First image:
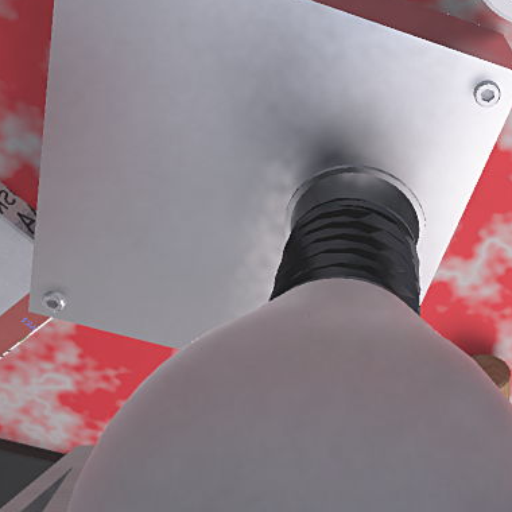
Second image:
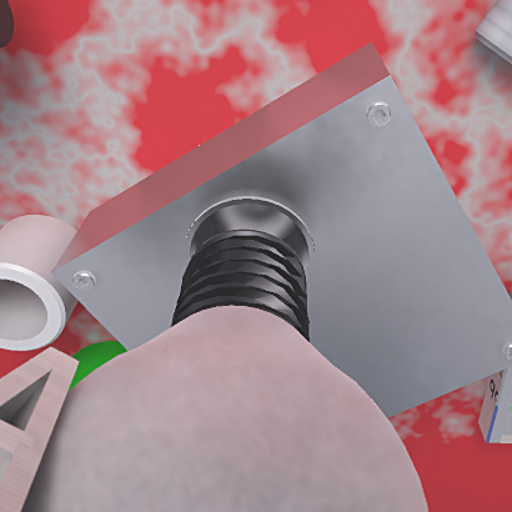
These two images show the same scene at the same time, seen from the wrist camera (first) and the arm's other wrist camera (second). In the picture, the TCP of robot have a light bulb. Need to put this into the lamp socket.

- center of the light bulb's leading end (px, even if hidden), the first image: [352, 252]
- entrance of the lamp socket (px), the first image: [354, 230]
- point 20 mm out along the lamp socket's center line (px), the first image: [347, 290]
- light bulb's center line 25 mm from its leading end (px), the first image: [342, 340]
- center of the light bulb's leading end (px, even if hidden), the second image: [246, 278]
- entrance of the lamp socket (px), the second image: [249, 256]
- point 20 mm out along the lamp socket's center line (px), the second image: [243, 312]
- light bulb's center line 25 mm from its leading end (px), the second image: [236, 362]
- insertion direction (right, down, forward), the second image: [0.00, -0.48, 0.88]
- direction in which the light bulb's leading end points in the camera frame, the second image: [0.00, -0.48, 0.88]
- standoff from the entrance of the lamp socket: 0.83 cm
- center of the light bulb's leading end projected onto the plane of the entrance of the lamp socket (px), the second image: [248, 257]
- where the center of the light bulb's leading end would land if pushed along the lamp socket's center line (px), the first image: [355, 229]
